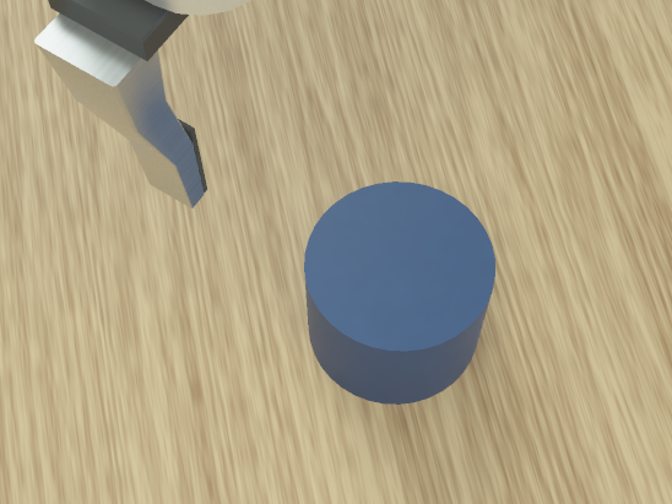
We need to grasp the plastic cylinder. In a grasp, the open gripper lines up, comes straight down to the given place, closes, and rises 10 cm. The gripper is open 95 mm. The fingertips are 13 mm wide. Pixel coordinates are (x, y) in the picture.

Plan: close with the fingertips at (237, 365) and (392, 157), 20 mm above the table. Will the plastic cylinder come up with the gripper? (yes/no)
no
